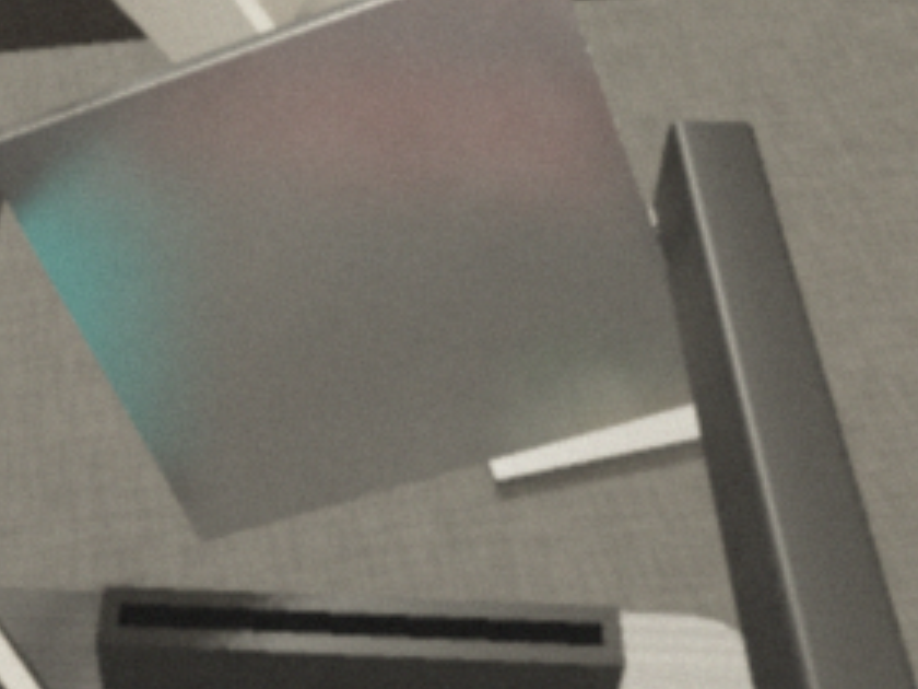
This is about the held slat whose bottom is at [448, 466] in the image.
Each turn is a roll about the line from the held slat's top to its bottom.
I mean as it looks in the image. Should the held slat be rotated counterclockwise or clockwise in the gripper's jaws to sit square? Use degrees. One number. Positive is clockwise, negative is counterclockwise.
-3

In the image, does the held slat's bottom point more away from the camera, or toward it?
Away

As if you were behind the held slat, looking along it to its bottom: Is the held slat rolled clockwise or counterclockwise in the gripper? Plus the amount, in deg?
Clockwise, 3°

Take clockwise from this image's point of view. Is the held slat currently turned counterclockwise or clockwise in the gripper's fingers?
Clockwise
